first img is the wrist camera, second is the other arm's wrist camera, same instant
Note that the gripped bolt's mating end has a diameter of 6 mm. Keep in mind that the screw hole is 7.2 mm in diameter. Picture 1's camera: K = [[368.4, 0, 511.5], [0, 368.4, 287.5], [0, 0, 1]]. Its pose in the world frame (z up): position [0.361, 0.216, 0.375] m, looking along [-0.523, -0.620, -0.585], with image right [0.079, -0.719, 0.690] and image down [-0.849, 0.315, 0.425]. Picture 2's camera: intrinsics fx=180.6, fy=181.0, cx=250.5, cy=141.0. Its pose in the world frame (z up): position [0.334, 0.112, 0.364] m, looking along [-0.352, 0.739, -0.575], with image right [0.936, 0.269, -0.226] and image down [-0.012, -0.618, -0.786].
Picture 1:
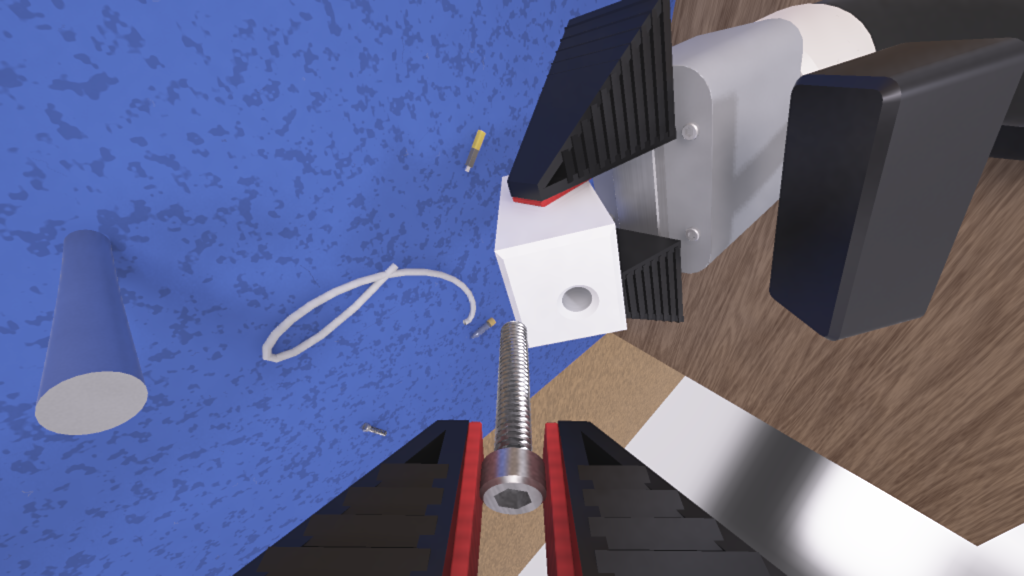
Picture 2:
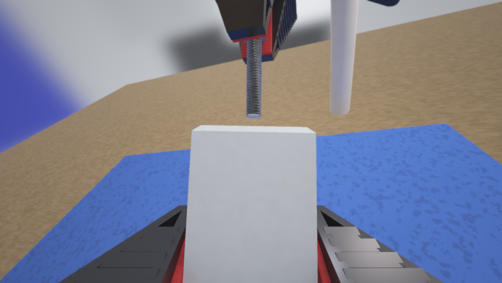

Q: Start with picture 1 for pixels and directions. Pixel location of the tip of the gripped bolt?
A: (513,330)
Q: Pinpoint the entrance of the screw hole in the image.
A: (577,302)
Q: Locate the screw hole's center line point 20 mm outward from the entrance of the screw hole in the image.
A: (593,362)
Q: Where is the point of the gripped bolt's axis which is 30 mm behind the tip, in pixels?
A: (513,457)
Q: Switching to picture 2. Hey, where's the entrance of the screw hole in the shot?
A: (245,131)
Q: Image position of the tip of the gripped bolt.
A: (253,116)
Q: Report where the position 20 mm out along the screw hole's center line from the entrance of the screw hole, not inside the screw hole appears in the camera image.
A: (247,67)
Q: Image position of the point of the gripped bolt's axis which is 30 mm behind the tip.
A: (254,43)
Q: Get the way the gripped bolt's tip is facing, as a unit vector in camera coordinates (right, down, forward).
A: [-0.01, 0.99, -0.11]
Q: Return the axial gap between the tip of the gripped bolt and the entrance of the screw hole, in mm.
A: 8.2 mm
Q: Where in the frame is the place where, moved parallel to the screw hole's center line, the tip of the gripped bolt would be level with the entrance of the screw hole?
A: (253,138)
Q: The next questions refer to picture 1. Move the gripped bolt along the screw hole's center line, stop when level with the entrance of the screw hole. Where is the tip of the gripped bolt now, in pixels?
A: (513,309)
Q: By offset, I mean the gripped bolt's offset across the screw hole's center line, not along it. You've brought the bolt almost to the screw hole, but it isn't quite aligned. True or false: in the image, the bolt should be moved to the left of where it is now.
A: False
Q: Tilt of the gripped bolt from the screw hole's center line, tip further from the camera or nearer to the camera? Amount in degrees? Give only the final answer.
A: nearer, 1 degree
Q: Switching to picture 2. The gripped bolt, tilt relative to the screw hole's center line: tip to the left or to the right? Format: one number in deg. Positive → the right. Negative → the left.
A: 1
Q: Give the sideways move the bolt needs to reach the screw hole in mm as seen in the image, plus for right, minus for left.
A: -2.5 mm
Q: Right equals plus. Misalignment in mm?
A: 2.5 mm
